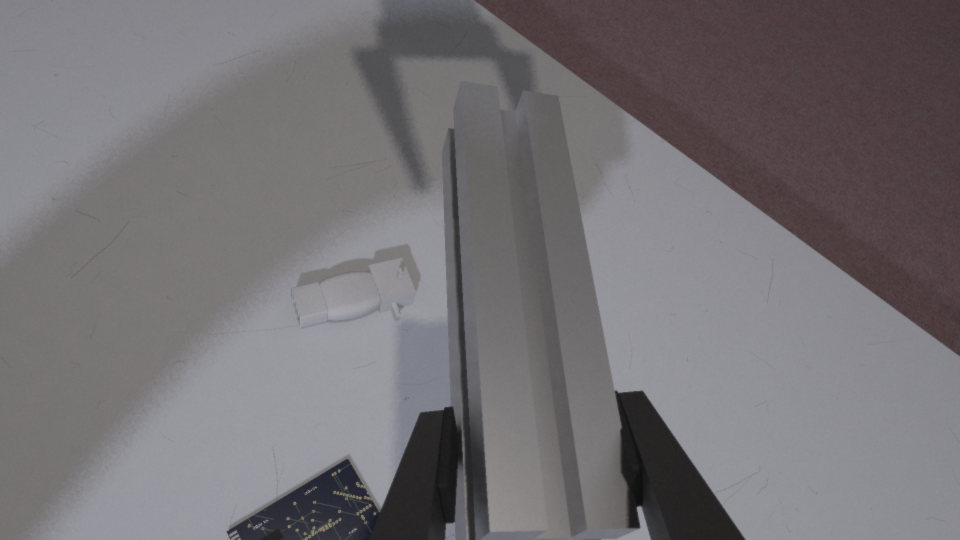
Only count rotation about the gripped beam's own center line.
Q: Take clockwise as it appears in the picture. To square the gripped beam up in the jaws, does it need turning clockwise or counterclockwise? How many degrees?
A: Counterclockwise, 20°
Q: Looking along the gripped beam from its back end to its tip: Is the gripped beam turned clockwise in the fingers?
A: Yes
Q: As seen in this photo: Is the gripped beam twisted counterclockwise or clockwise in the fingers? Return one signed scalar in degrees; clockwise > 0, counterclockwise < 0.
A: 20
